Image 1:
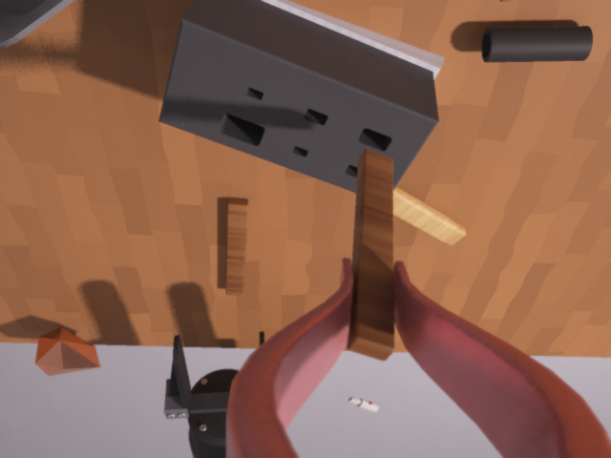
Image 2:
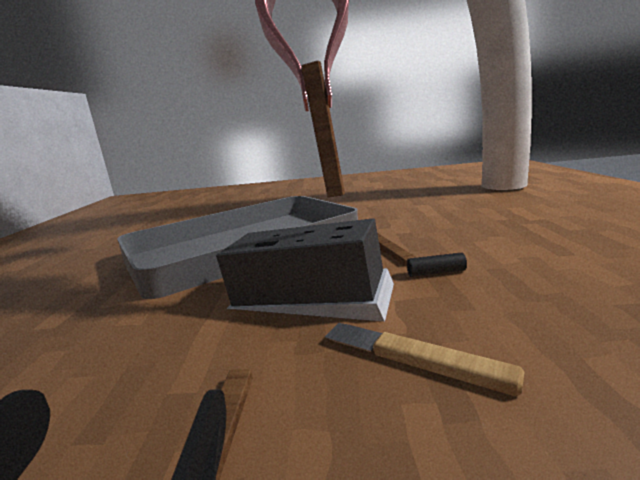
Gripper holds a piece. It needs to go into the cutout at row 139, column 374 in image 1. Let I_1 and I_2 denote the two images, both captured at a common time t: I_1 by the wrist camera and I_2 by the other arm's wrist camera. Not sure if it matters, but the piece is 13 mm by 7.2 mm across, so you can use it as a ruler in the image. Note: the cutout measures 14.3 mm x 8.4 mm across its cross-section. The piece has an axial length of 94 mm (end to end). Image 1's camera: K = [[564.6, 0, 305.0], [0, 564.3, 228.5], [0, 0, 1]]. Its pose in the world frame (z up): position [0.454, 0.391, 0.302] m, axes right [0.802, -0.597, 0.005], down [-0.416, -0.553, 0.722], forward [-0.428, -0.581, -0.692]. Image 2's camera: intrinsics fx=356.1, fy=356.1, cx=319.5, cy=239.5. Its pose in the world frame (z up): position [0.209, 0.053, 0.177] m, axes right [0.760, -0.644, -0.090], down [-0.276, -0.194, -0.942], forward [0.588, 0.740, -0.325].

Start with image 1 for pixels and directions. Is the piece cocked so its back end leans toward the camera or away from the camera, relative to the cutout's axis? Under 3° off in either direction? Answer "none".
none
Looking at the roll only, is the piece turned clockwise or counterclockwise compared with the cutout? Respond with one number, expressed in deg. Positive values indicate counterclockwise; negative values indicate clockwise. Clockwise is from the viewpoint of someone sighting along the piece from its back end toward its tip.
0
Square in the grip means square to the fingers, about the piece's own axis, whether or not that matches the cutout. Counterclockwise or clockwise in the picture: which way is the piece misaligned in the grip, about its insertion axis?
clockwise
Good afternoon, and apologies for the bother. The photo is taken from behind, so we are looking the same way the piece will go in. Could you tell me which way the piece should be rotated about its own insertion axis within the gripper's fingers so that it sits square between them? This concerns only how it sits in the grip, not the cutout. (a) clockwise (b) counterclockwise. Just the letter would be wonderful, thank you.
b
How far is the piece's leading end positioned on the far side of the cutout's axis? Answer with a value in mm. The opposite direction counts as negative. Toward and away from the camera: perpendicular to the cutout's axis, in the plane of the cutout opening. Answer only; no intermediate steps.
-7.3
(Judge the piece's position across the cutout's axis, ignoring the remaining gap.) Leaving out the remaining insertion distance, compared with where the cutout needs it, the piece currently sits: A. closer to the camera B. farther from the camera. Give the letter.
A
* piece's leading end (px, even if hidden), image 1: (375, 159)
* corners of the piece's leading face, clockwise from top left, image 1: (365, 148), (391, 158), (385, 169), (359, 159)
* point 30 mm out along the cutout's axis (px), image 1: (373, 181)
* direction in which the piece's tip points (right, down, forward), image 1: [0.10, -0.69, 0.72]
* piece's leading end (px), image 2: (336, 195)
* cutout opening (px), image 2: (343, 228)
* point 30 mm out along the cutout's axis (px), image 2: (336, 190)
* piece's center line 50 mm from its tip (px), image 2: (323, 128)
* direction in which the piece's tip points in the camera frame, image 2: [0.20, 0.94, 0.29]
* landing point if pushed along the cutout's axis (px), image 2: (342, 225)
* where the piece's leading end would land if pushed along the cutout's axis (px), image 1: (376, 126)
